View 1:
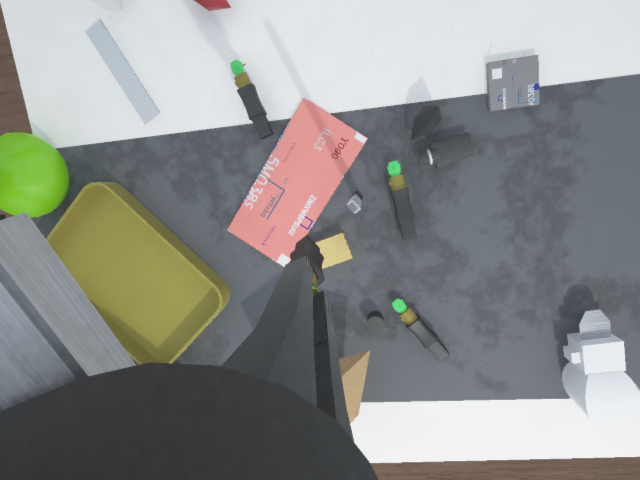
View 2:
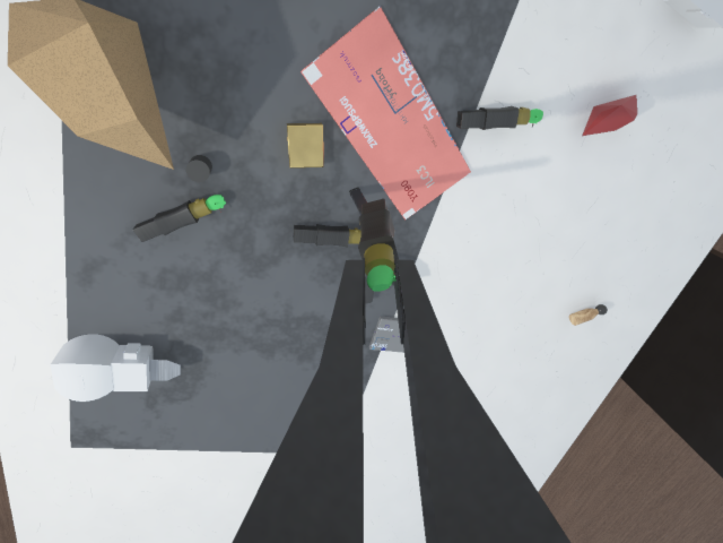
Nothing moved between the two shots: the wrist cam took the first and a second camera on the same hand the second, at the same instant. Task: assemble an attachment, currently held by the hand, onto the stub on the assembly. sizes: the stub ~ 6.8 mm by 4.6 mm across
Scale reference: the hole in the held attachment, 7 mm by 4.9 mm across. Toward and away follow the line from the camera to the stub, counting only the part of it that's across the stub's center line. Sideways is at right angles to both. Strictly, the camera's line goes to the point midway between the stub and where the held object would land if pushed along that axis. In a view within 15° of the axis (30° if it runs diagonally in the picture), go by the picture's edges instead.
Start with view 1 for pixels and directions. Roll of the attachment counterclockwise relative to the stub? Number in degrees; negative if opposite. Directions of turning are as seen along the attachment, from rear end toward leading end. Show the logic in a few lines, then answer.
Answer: Across its leading end, its midline runs from [301, 250] to [314, 241]
Matched to the stub, that would run from [301, 251] to [313, 240]
So it's rolled about 2° clockwise
Final answer: -2

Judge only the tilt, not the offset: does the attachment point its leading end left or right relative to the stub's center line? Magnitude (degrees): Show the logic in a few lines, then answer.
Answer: Leading end at [307, 246]
10 mm back along its center line: [307, 252]
If it were straight, that would be at [304, 249]
The difference has a component of 2.3 px right
At about 1.88 px/mm, that's 2.3 / 1.88 = 1.2 mm
Its rear end leans asin(1.2 / 10) = 7° that way, so its leading end points left
Final answer: 7° left

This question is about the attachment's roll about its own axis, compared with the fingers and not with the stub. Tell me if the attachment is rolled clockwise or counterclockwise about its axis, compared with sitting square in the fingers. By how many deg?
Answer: 16° counterclockwise

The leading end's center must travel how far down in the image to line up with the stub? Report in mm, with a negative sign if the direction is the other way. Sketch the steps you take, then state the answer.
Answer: Leading end at [307, 246], stub at [353, 206]
Gap along the axis ≈ 1.2 mm
Pushed straight on, it lands at [308, 245]
Its miss has a component of 39.4 px down in the image
Scale that way ≈ 1.81 px/mm
Offset = 39.4 / 1.81 = 21.8 mm
Final answer: -21.8

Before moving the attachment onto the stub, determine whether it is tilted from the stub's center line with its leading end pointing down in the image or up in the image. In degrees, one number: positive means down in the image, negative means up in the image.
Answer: -9
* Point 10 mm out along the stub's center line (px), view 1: [352, 208]
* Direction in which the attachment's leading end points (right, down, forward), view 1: [0.00, -0.32, 0.95]
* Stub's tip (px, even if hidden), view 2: [393, 263]
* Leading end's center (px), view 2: [375, 209]
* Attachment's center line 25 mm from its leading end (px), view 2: [377, 234]
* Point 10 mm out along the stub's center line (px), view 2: [398, 273]
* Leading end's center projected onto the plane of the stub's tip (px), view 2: [375, 208]
